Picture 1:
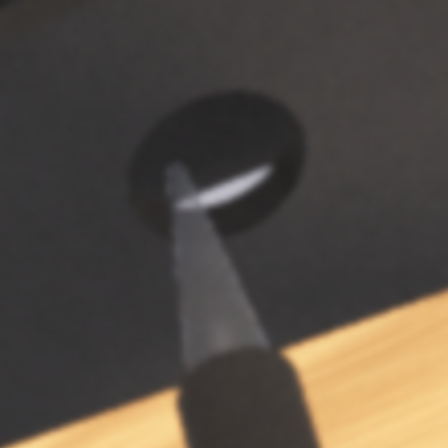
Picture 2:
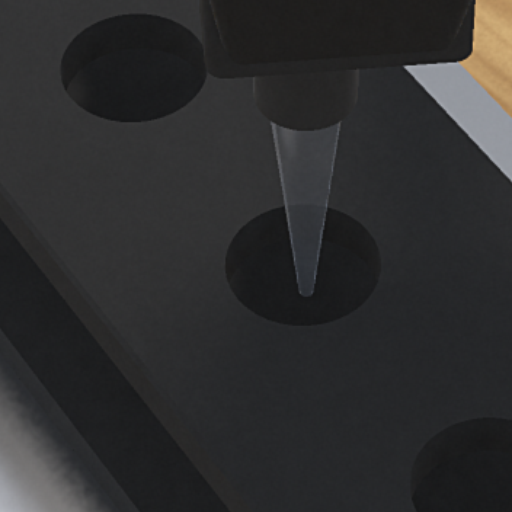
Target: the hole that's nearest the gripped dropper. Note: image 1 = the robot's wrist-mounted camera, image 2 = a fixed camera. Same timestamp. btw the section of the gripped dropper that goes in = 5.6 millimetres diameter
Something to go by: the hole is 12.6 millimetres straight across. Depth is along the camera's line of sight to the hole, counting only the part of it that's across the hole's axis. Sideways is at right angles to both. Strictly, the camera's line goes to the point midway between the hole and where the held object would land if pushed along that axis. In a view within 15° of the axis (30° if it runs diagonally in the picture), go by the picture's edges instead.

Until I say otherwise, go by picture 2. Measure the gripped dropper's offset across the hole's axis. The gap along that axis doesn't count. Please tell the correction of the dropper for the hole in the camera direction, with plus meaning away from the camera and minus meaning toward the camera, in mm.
+2.9 mm
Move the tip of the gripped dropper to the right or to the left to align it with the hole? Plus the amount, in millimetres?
Left, 0.2 mm
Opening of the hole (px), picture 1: [215, 169]
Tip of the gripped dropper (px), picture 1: [175, 170]
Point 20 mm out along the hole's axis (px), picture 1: [271, 353]
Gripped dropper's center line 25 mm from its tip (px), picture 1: [240, 407]
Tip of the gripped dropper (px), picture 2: [306, 291]
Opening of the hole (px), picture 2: [303, 264]
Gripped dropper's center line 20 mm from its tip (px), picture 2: [305, 125]
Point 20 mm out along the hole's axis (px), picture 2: [301, 97]
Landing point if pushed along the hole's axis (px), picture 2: [306, 292]
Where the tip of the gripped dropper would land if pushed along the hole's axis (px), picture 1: [175, 168]
